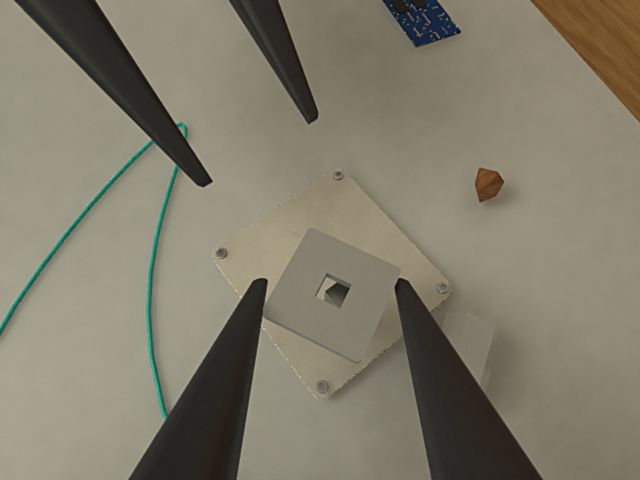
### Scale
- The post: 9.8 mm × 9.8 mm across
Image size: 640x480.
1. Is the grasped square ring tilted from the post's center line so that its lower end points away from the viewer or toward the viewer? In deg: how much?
toward, 2°

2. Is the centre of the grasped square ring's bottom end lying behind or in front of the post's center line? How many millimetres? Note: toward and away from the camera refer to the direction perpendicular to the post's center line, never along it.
in front, 4 mm

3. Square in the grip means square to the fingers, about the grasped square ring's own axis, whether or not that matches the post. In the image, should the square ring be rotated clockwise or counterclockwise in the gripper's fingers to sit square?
counterclockwise

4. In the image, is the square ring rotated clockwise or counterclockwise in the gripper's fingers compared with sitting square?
clockwise

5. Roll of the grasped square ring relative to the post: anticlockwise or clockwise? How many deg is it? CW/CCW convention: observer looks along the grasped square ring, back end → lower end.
anticlockwise, 26°

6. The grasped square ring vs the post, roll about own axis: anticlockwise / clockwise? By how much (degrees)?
anticlockwise, 26°

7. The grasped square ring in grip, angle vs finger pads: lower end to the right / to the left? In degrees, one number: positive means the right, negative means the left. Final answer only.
-3
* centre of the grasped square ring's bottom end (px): (332, 294)
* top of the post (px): (341, 293)
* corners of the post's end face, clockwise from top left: (324, 291), (343, 277), (357, 295), (339, 309)
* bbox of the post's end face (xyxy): [324, 277, 357, 309]
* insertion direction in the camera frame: [-0.02, 0.41, 0.91]
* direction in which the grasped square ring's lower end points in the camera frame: [-0.05, 0.43, 0.90]
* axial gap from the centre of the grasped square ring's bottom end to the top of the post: 8 mm
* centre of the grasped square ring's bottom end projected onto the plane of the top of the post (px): (331, 300)
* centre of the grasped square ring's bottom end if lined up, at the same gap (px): (342, 286)
